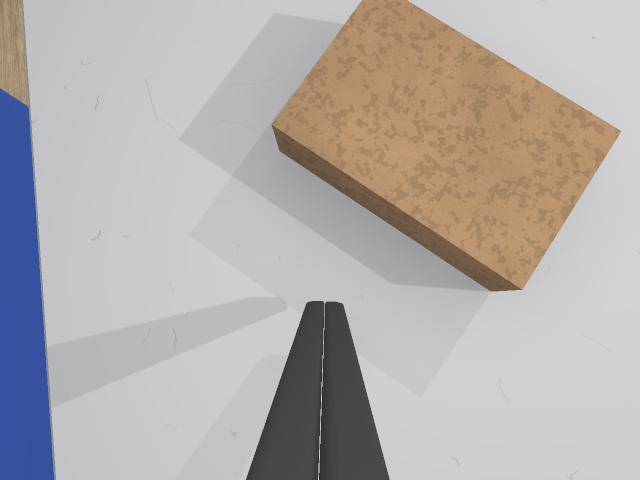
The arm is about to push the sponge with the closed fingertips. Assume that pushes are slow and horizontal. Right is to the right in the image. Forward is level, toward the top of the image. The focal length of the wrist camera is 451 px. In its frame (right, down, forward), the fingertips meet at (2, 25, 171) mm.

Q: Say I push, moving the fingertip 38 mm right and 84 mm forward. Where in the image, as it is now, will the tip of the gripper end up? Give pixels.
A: (418, 95)

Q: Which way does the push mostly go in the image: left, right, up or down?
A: up

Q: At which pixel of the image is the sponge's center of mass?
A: (435, 142)

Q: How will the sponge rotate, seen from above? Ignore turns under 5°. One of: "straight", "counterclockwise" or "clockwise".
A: clockwise
